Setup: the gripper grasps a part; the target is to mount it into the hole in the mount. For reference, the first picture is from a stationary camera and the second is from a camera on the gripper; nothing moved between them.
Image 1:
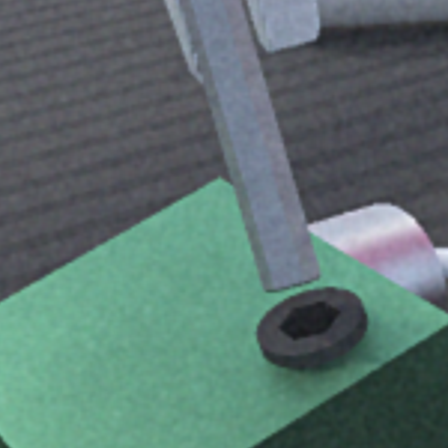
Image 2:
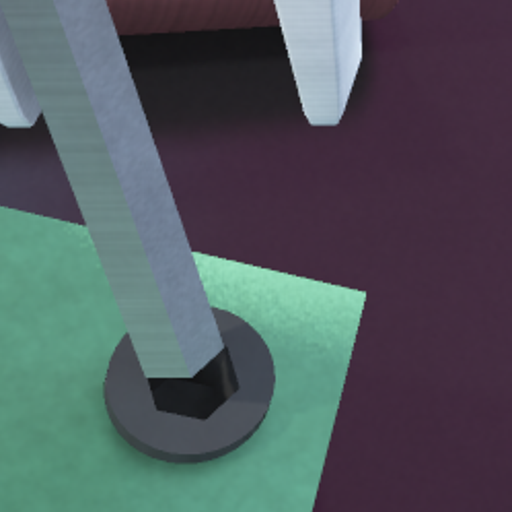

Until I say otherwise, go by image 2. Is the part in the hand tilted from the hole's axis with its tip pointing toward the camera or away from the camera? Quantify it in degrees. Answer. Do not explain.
Toward, 15 degrees
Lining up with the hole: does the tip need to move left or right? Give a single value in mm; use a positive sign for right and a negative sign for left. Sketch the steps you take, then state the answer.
Tip at (181, 351), hole at (192, 377)
Gap along the axis ≈ 4.1 mm
Pushed straight in, it lands at (175, 372)
Its miss has a component of 17.7 px left
Scale that way ≈ 13.18 px/mm
Offset = 17.7 / 13.18 = 1.3 mm
Answer: 1.3
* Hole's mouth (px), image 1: (309, 320)
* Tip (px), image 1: (293, 286)
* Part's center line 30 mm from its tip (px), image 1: (219, 33)
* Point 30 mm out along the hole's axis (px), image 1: (226, 93)
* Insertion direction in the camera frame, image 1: [0.34, 0.88, 0.34]
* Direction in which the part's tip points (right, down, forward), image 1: [0.27, 0.96, -0.12]
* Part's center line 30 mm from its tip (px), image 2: (73, 56)
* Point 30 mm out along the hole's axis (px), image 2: (244, 198)
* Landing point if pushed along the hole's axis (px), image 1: (304, 315)
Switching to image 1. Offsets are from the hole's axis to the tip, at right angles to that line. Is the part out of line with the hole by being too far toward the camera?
No
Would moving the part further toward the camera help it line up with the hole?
Yes
